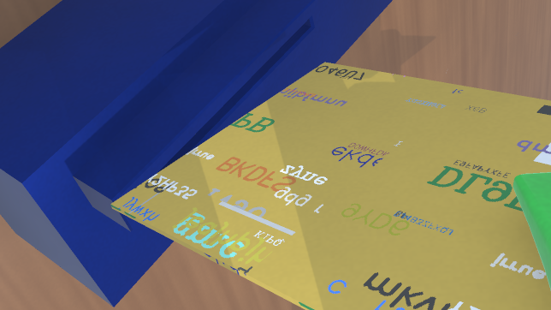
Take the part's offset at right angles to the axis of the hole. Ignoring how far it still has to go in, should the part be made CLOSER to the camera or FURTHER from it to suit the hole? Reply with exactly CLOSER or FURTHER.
FURTHER

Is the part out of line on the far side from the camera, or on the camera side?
On the camera side, 9 mm.

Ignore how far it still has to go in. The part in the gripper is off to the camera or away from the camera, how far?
To the camera, 9 mm.

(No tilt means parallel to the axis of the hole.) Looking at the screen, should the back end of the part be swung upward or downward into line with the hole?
downward

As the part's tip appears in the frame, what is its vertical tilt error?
Tip tilted down

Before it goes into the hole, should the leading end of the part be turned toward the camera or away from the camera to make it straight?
toward

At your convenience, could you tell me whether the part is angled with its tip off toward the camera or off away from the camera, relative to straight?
Away

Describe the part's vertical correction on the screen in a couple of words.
Move it up

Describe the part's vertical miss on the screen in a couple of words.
Too far down

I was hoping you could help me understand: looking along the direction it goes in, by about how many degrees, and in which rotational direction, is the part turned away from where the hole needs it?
13° clockwise

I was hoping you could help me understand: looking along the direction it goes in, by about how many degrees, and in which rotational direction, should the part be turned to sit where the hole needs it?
13° counterclockwise
